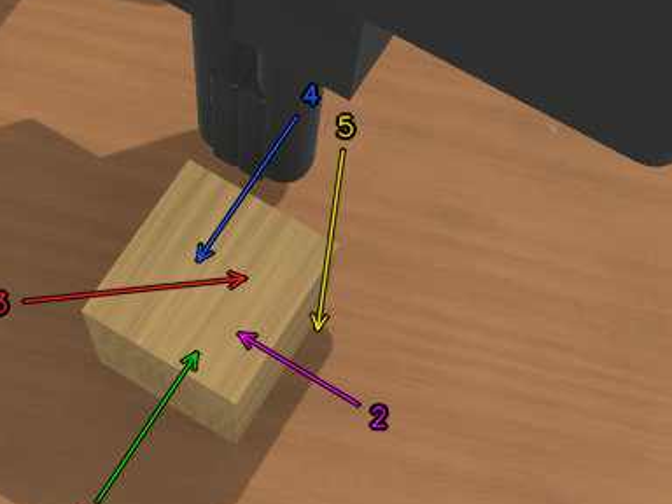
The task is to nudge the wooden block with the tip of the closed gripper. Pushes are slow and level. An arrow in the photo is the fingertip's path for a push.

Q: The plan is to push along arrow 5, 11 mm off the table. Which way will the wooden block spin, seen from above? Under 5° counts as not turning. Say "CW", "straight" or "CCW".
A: CW
